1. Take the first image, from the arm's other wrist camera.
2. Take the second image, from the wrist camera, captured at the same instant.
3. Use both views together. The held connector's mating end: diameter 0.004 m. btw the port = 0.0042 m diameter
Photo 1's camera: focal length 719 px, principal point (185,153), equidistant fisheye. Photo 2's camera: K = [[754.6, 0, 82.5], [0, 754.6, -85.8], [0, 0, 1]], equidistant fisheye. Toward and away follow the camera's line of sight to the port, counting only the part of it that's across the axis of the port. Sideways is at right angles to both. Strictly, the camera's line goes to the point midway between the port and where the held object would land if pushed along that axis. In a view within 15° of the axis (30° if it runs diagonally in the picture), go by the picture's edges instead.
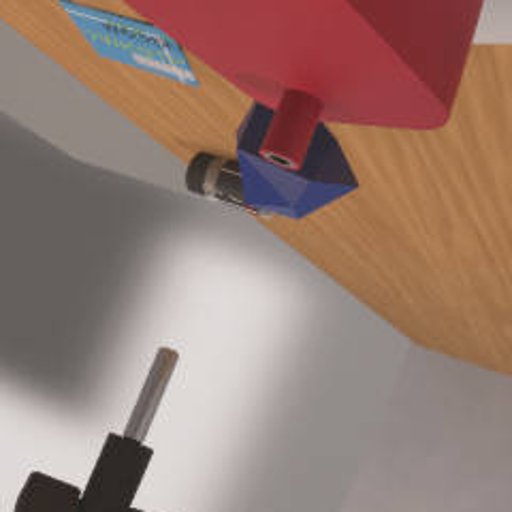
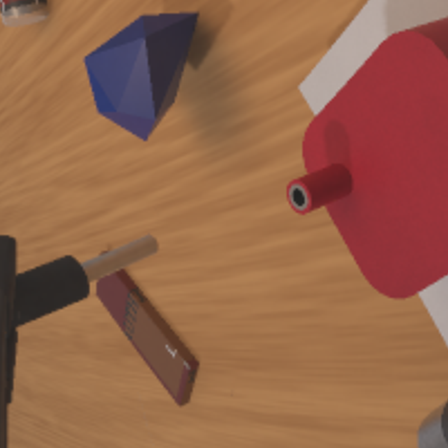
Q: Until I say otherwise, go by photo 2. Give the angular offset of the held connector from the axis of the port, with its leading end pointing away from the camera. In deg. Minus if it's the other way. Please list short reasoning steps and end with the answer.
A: Leading end at (154,242)
20 mm back along its center line: (66,281)
If it were straight, that would be at (58,272)
The difference has a component of 3.8 px towards the camera
At about 1.83 px/mm, that's 3.8 / 1.83 = 2.1 mm
Its rear end leans asin(2.1 / 20) = 6° that way, so its leading end points away from the camera
So: 6
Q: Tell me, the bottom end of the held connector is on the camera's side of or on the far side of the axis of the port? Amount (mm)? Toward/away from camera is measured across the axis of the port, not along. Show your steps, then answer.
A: Photo 2: leading end at (154,242), port at (298,197)
Photo 1: leading end at (170,349), port at (279,160)
Let g be the gap along the axis, d the offset away from photo 2's camera, and s the offset downward in photo 2
s ≈ -1.3 mm
In photo 2 it looks 28.5 mm out along the axis: 0.8 g + 0.61 d = 28.5
In photo 1 it looks -4.8 mm across the axis (right is positive): 0.54 d + 0.84 s = -4.8
Solving: g = 40.9 mm, d = -6.9 mm
So: Camera's side, 6.9 mm
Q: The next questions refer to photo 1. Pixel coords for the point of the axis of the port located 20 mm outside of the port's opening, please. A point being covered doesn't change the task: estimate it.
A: (239,255)
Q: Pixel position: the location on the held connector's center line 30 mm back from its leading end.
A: (105,501)
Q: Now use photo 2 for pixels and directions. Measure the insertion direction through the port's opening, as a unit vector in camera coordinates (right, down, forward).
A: [0.89, -0.09, 0.44]
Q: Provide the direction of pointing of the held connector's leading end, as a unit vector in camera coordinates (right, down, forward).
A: [0.82, -0.11, 0.56]
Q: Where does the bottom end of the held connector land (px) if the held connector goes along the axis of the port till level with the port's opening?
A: (314,184)
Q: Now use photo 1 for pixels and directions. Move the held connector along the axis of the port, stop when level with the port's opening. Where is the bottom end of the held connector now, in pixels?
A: (258,144)
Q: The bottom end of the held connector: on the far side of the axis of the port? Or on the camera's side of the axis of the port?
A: Camera's side
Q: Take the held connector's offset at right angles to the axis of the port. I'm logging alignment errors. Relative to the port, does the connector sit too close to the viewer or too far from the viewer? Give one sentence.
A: It sits too close to the viewer.
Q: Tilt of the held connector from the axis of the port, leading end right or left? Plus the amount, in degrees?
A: Left, 1 degree
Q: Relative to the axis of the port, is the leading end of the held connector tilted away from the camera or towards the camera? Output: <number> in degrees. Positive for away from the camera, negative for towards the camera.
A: 8
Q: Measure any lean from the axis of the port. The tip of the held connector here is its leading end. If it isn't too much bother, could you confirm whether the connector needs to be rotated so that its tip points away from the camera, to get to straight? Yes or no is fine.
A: No
